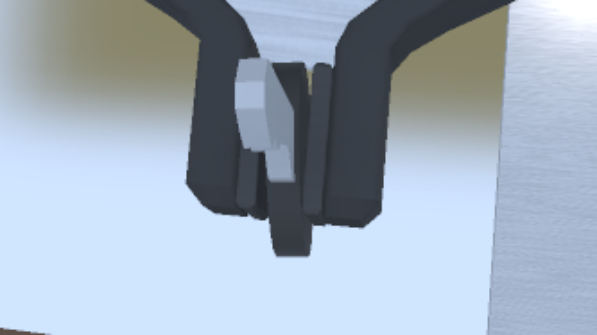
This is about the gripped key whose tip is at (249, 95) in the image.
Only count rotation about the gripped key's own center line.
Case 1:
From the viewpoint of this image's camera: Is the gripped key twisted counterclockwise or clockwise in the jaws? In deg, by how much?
5° counterclockwise
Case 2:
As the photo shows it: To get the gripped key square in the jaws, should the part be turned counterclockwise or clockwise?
clockwise
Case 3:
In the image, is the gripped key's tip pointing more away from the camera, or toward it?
toward
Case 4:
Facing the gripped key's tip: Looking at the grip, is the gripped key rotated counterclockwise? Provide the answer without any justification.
yes
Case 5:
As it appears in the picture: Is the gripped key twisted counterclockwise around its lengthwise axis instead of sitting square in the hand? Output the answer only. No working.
yes
